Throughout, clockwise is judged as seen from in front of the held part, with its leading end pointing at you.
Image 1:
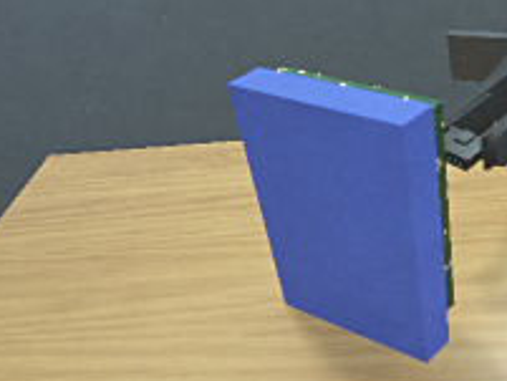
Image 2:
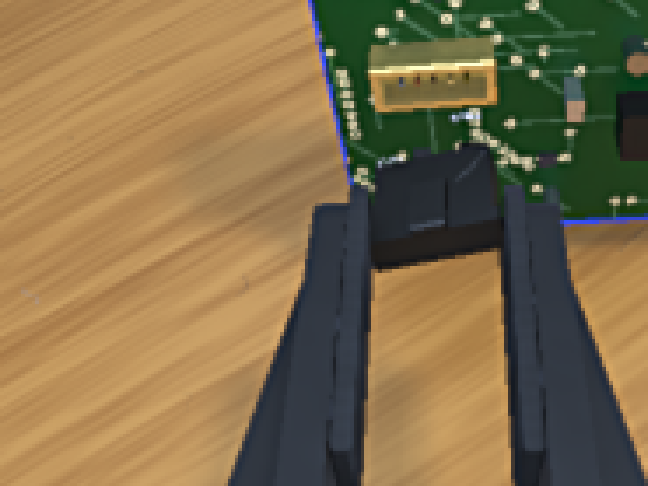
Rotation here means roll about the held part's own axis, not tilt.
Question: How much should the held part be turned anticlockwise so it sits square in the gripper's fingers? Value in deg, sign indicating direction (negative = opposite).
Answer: 16
